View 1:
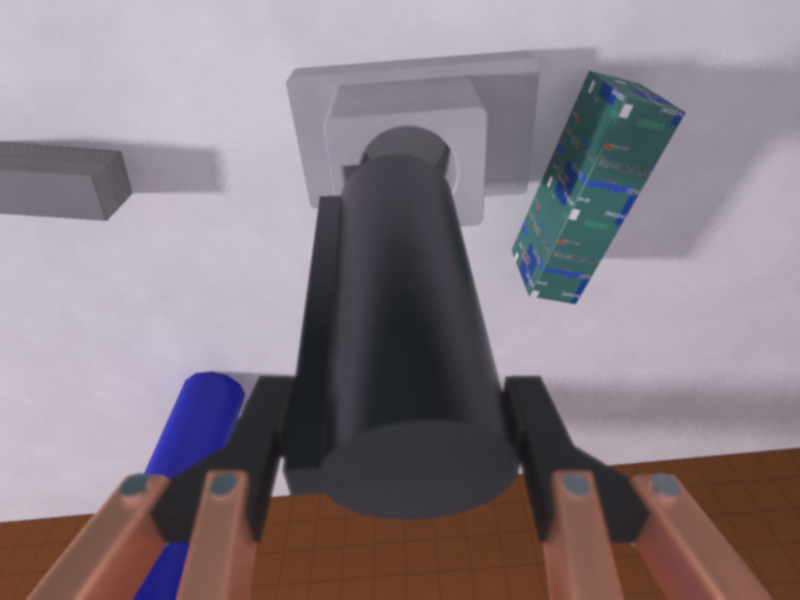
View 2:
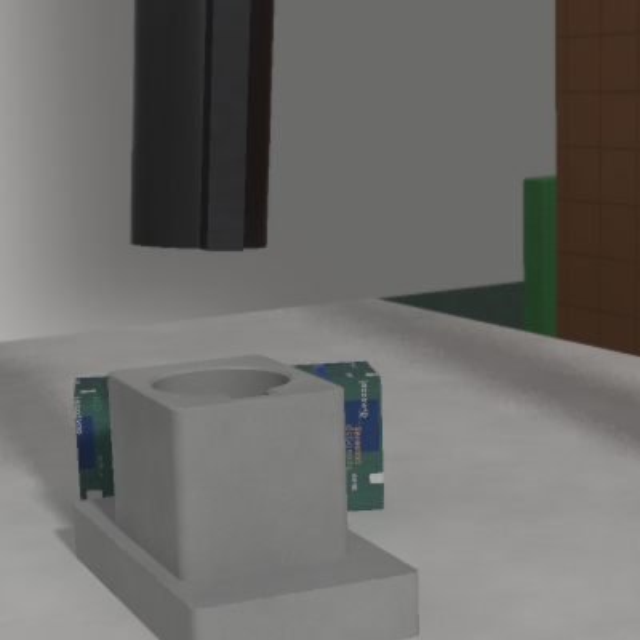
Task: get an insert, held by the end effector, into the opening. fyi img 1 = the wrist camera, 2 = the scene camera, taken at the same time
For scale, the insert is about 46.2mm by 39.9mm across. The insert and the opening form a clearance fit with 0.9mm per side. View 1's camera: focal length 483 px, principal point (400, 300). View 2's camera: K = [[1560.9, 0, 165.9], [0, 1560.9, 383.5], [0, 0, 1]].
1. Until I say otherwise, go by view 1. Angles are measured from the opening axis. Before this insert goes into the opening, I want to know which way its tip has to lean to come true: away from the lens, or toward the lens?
Away from the lens
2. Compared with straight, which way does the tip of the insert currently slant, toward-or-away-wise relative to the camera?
Toward the camera
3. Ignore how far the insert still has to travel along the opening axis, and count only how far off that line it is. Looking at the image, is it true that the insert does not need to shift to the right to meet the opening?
No
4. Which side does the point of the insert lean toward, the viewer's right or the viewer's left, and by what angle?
The viewer's left, 2°
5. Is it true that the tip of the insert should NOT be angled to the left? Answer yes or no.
yes
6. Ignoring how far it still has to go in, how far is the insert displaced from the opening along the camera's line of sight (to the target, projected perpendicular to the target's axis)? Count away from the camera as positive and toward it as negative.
-7 mm
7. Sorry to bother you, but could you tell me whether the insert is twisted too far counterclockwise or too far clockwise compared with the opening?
Clockwise
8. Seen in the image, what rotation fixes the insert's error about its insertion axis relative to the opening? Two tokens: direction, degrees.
anticlockwise 4
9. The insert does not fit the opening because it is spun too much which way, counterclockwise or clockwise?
clockwise
